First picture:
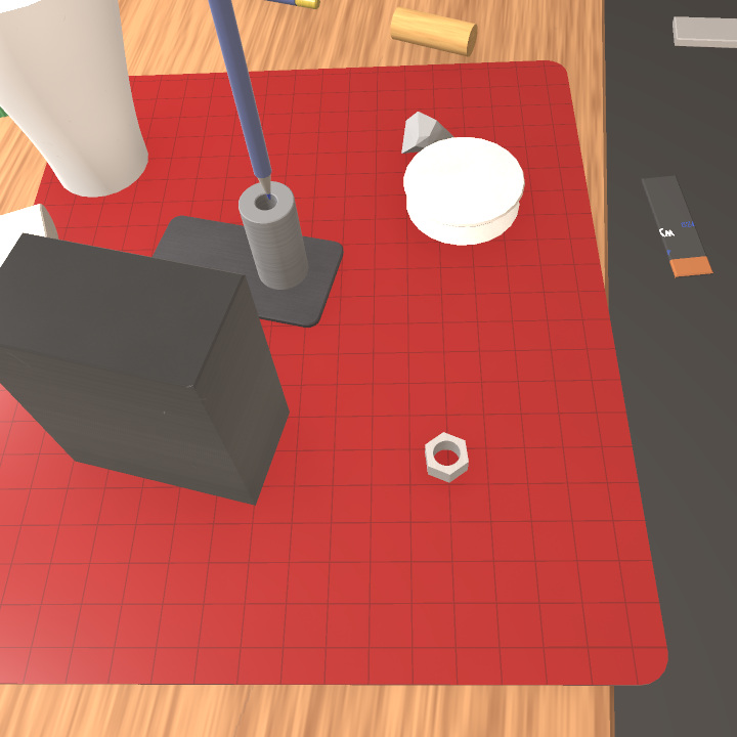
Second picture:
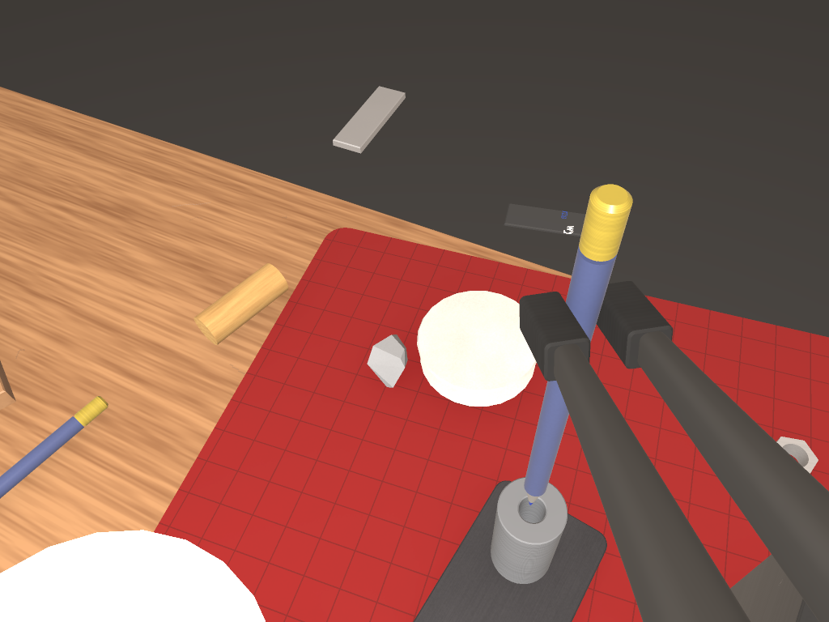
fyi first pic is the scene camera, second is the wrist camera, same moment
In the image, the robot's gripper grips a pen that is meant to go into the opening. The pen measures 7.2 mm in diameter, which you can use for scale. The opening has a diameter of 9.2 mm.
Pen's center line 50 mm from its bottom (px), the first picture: (245, 103)
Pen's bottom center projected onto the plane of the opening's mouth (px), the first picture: (269, 199)
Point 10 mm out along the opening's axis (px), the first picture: (261, 184)
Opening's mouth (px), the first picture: (266, 201)
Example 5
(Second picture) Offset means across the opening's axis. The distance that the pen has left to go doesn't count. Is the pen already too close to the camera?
No
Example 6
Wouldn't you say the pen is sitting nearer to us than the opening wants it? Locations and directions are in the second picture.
No
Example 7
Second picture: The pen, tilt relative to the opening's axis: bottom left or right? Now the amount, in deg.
0°
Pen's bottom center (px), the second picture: (530, 504)
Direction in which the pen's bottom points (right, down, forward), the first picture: [0.06, 0.51, 0.86]
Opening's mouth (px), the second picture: (532, 509)
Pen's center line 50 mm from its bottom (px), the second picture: (548, 437)
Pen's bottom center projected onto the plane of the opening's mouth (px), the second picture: (530, 504)
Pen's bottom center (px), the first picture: (269, 199)
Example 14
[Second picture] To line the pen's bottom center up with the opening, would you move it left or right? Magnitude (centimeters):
Right, 0.11 cm
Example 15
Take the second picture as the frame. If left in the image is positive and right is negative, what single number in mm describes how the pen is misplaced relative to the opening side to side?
+1.1 mm
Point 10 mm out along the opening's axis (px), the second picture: (535, 497)
